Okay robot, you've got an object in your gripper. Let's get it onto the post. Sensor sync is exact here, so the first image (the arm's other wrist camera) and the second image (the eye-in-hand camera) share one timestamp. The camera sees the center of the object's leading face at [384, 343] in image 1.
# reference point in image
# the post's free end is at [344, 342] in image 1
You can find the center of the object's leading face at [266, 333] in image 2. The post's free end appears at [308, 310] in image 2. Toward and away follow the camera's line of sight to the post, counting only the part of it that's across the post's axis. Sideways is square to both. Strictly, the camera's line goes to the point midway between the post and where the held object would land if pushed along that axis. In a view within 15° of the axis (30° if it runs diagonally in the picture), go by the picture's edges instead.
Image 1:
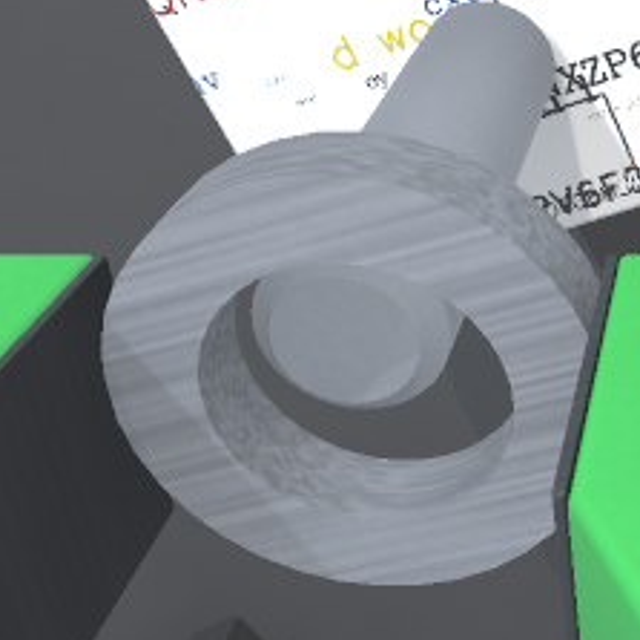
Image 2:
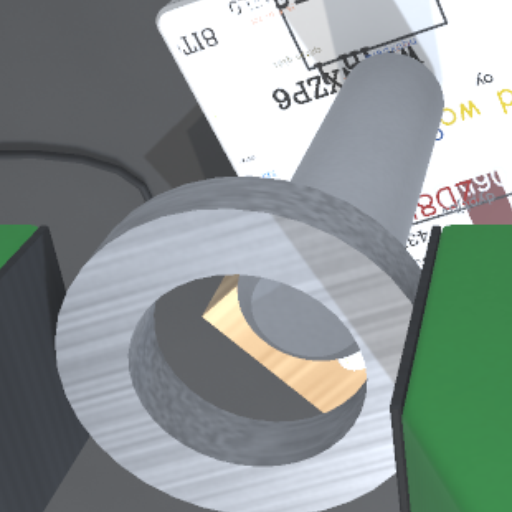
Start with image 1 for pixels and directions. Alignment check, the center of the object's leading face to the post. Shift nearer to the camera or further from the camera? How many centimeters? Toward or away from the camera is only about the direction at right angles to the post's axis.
further, 0.31 cm

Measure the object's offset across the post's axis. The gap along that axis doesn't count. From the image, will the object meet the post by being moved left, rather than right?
Yes

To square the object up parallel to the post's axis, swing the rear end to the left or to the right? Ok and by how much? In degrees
right, 1 degree

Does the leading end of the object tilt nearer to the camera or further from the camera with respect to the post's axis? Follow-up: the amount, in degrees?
nearer, 1 degree

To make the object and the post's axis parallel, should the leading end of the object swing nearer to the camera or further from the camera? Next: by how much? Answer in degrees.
further, 1 degree

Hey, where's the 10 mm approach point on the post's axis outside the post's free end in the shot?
[303, 420]

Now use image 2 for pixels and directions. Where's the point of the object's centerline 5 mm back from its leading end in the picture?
[254, 363]

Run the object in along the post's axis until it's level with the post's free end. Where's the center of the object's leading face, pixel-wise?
[272, 321]

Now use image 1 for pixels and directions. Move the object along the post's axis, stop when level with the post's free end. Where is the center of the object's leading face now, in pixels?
[391, 327]

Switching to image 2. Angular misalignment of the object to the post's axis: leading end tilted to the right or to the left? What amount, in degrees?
left, 1 degree
